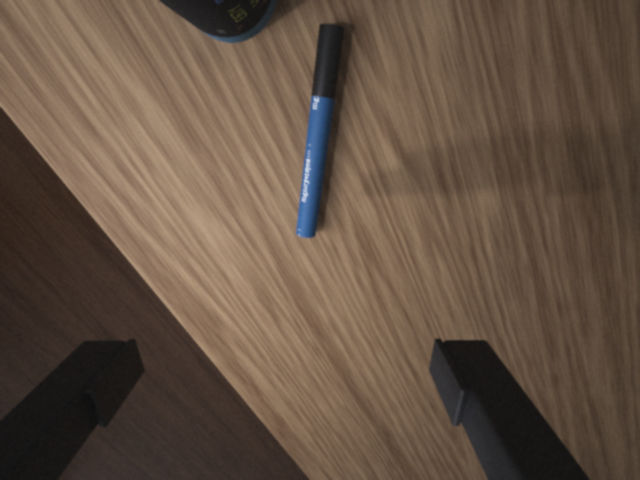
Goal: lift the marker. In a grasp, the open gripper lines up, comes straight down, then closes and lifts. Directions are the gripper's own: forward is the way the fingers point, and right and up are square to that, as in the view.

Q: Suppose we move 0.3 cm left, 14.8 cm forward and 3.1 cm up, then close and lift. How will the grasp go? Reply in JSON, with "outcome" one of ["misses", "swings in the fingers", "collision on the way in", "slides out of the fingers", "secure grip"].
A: {"outcome": "slides out of the fingers"}

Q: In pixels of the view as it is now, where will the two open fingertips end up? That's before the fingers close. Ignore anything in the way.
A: [240, 170] and [362, 169]

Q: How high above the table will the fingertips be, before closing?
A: 1.3 cm
